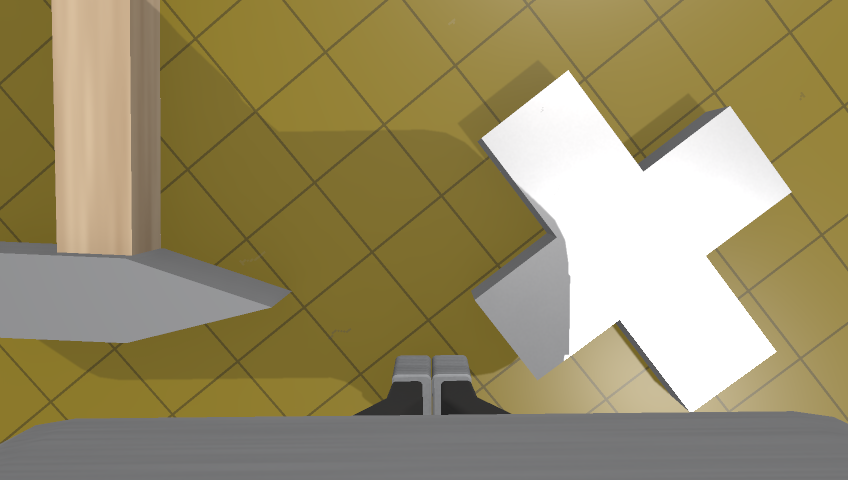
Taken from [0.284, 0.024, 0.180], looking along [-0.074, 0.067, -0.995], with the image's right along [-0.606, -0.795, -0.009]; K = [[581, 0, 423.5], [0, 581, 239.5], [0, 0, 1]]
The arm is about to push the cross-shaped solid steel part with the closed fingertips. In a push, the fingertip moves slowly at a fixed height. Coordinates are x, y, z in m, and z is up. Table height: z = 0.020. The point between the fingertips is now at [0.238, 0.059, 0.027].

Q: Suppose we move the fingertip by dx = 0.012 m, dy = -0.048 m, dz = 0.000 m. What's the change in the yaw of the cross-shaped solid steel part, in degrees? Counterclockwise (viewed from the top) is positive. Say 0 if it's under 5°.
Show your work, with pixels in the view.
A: The push goes from [431, 396] to [549, 252].
In the view, it goes mostly up.
The center of mass is at [623, 243].
The push's line passes left of the center of mass.
Pushing up, left of the center of mass, turns it clockwise.
Answer: -22
